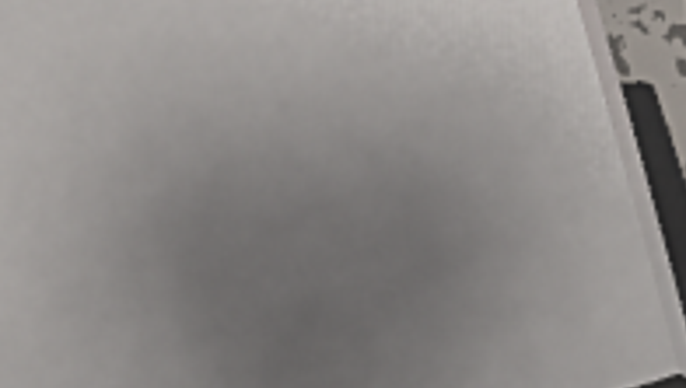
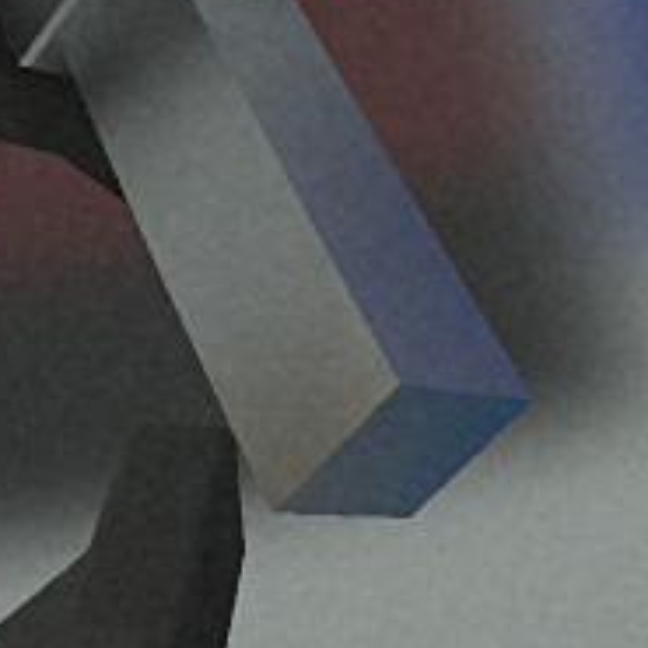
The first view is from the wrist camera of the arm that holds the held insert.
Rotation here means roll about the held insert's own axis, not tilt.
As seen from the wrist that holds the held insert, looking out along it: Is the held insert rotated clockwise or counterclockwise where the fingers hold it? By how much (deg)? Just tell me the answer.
14° counterclockwise
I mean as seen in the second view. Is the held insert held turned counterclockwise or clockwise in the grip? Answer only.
clockwise
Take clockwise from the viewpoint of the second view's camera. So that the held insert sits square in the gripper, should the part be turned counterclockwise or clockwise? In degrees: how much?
14° counterclockwise
